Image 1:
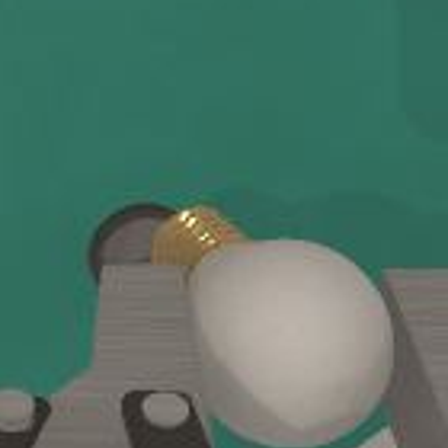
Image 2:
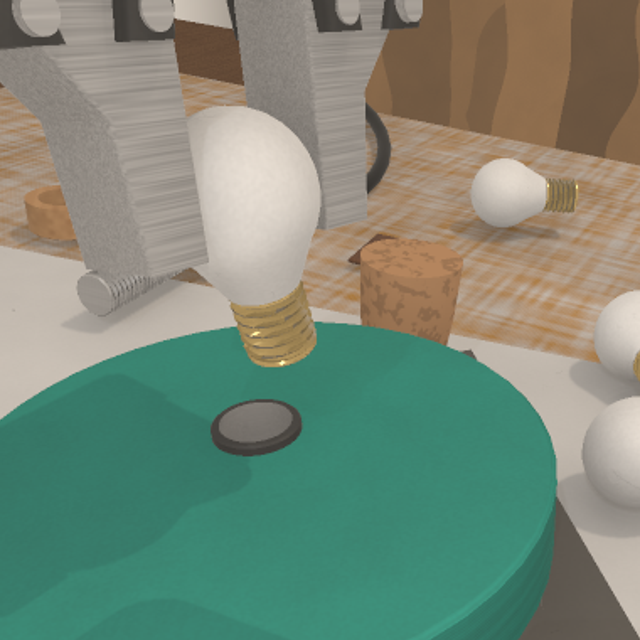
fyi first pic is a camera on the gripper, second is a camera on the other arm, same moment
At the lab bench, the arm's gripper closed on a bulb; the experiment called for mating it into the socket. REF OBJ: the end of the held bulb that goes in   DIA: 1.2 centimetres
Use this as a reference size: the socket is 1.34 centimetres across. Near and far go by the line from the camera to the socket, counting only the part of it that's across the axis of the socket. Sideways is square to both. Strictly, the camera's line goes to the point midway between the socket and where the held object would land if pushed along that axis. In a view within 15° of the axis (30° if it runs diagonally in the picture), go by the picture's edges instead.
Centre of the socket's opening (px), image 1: [144, 258]
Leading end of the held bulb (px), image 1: [190, 245]
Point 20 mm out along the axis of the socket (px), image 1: [177, 324]
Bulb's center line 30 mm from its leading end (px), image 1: [302, 358]
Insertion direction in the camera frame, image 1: [-0.12, -0.35, 0.93]
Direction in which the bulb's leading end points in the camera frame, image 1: [-0.29, -0.33, 0.90]
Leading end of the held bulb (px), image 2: [282, 346]
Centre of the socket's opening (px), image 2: [255, 421]
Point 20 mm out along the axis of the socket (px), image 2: [237, 321]
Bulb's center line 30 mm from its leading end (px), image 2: [229, 172]
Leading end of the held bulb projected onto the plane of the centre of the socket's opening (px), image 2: [297, 444]
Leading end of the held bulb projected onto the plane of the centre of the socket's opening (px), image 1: [156, 188]
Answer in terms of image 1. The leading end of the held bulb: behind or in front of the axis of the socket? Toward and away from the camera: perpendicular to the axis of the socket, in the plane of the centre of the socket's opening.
In front
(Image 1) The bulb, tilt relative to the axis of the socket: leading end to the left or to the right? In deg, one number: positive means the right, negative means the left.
-9
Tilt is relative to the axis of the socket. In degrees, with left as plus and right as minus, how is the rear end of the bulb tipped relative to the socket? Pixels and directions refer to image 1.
-9°
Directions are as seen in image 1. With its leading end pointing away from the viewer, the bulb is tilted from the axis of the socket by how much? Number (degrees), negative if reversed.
-5
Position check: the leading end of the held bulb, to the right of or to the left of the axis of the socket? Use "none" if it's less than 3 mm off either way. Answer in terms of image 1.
Right
